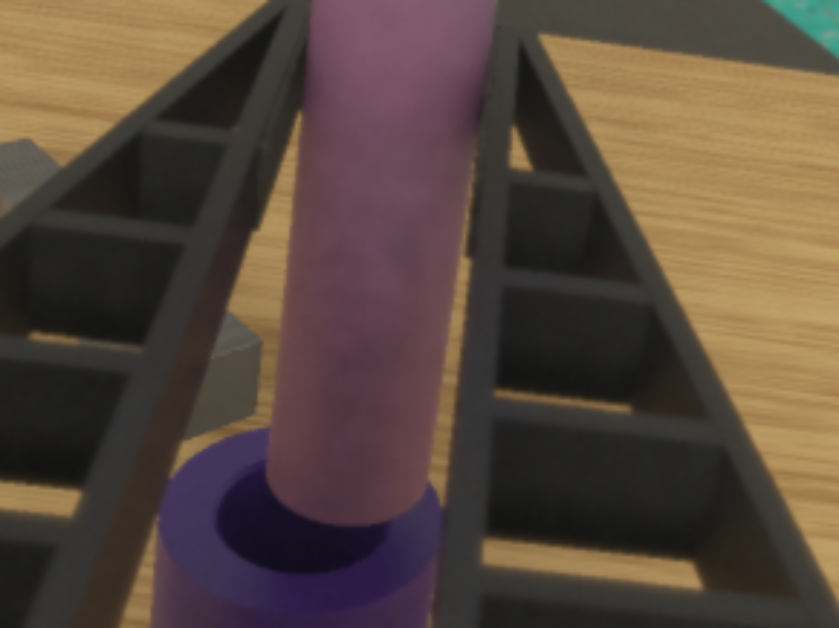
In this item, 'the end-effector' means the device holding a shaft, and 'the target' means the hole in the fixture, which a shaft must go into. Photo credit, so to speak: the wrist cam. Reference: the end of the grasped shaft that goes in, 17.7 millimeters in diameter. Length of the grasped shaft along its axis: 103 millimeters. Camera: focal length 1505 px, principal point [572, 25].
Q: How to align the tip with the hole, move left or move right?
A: left

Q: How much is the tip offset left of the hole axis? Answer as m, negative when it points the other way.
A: -0.0044

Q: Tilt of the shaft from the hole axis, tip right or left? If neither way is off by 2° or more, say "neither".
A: neither

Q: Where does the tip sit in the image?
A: [347, 471]

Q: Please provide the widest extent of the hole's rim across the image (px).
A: 170 px

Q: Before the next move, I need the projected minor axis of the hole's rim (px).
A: 112 px

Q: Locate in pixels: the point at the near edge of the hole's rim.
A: [295, 570]

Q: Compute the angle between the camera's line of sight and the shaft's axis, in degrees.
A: 52°

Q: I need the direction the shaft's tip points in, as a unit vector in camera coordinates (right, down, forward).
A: [-0.15, 0.92, 0.35]

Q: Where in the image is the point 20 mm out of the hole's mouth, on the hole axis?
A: [320, 359]

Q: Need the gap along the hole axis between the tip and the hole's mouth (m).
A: 0.0061 m

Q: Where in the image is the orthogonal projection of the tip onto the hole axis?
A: [308, 466]

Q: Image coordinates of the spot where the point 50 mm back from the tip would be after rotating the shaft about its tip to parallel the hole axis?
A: [398, 54]

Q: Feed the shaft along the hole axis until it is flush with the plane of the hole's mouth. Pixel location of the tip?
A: [342, 515]
